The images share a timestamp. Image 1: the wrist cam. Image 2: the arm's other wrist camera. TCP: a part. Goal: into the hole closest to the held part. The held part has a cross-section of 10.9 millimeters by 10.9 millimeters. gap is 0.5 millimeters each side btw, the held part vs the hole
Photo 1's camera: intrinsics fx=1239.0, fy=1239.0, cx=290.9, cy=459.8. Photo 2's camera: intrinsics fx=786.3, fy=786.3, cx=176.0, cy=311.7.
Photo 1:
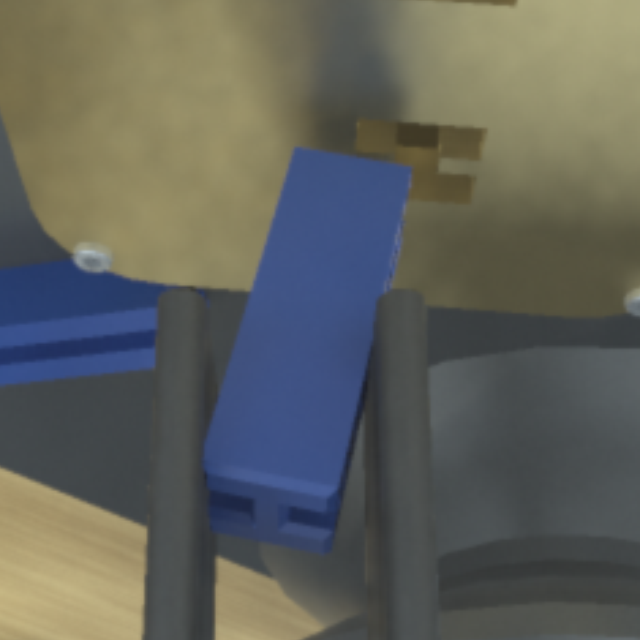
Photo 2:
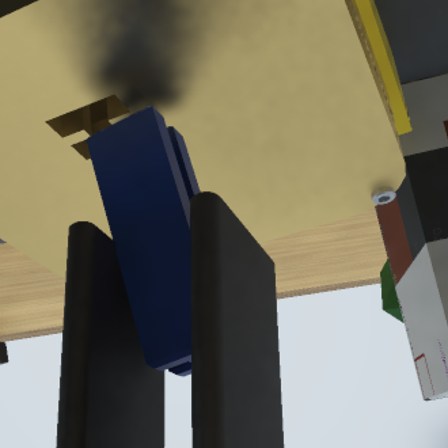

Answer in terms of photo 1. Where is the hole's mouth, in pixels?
(416, 163)
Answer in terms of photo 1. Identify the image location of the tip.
(350, 193)
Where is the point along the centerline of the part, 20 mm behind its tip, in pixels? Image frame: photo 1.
(307, 360)
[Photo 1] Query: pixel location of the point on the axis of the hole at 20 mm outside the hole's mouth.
(404, 348)
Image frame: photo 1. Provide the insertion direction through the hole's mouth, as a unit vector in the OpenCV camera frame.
[0.09, -0.91, 0.39]
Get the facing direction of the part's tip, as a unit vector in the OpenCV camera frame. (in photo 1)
[0.21, -0.83, 0.51]
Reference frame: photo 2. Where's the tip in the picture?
(134, 133)
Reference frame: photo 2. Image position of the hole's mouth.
(99, 129)
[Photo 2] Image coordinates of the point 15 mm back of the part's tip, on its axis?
(160, 223)
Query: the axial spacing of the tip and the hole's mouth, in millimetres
3.6 mm
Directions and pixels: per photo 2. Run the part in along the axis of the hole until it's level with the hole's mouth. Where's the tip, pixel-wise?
(132, 113)
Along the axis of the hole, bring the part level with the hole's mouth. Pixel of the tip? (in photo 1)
(353, 162)
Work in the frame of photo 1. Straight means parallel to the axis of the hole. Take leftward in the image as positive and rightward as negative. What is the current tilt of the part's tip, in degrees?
-7°
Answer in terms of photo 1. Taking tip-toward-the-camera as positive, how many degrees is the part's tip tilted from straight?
-8 degrees
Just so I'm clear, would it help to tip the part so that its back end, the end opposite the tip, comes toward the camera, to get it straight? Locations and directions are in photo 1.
No
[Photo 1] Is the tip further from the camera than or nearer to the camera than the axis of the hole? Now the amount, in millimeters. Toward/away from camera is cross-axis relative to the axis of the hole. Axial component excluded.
further, 0.4 mm
